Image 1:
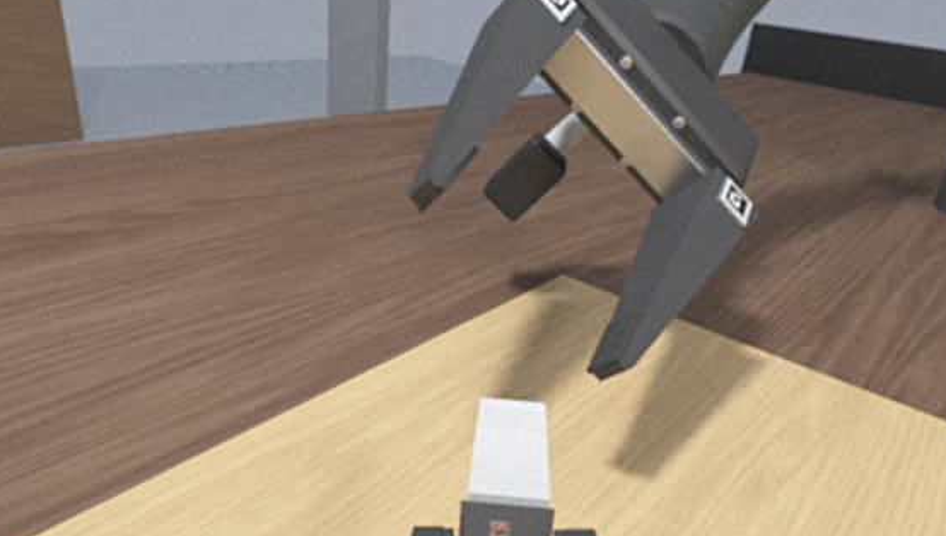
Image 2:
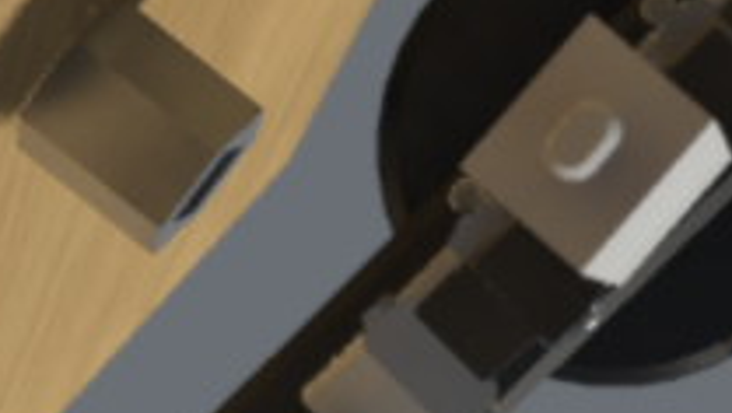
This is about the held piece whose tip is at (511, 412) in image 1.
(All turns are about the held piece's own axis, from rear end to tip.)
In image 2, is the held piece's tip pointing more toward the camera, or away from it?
toward
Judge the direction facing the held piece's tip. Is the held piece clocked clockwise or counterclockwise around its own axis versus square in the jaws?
counterclockwise
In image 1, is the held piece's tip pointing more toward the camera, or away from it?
away
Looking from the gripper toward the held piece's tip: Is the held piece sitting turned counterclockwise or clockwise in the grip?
clockwise
